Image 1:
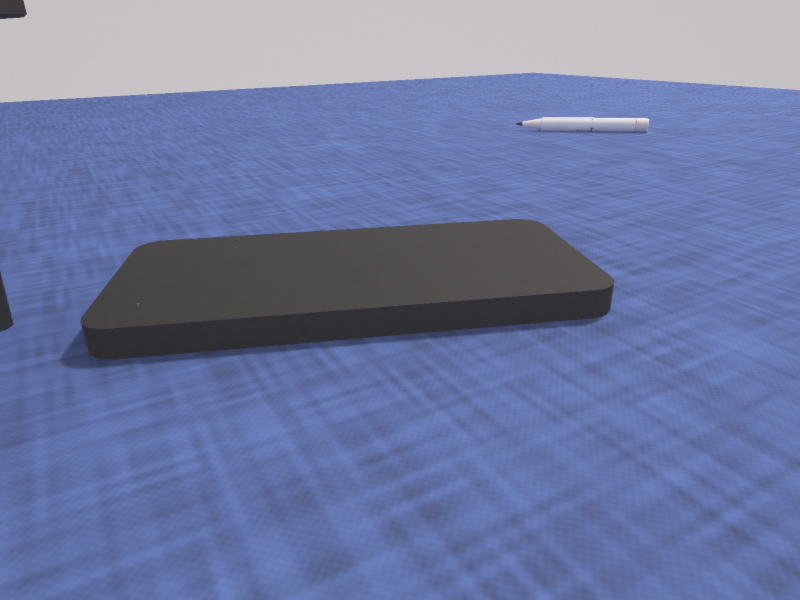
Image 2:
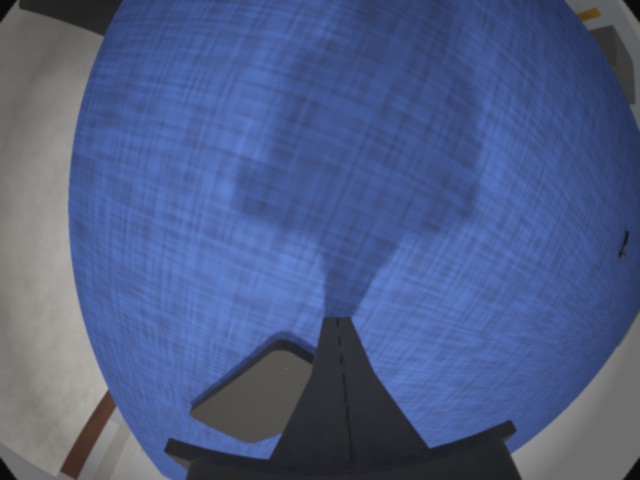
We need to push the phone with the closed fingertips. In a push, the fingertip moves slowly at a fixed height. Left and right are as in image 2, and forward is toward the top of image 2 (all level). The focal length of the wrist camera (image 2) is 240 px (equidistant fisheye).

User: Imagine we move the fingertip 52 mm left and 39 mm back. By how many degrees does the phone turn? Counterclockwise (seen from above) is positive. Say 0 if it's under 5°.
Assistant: 16

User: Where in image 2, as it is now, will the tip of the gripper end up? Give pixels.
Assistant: (250, 369)

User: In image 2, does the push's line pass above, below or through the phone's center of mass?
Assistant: Above it

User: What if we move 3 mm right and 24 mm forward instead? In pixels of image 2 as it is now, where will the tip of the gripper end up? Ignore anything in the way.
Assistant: (344, 286)
